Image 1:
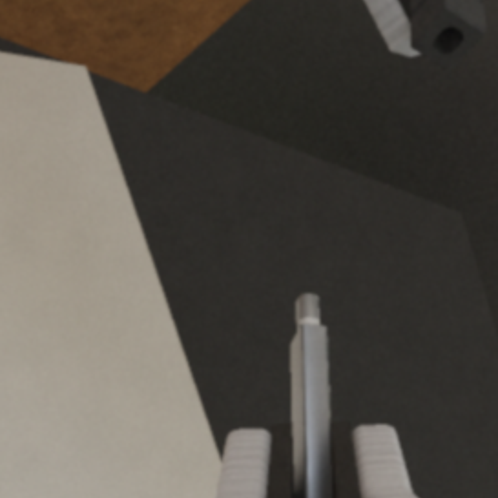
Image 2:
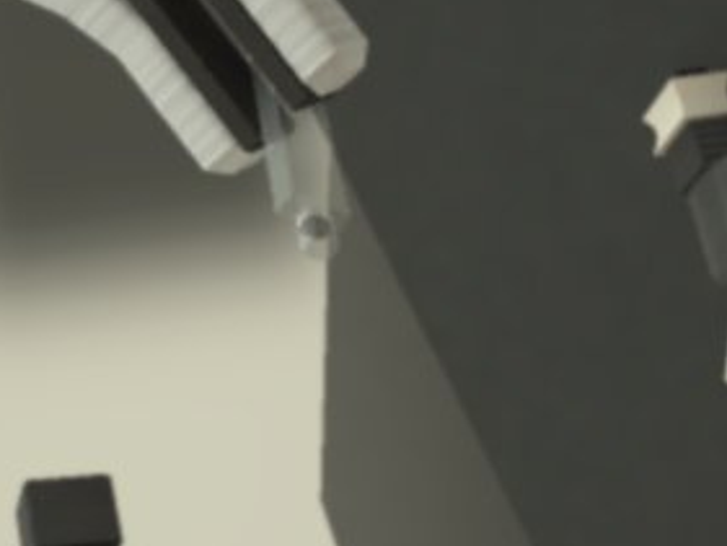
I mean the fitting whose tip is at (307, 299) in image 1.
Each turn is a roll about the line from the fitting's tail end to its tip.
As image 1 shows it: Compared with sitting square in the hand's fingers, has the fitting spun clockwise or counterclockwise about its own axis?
Clockwise

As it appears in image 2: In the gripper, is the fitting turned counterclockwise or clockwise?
Counterclockwise

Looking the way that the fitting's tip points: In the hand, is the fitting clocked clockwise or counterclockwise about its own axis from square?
Clockwise

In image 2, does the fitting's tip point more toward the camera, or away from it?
Toward
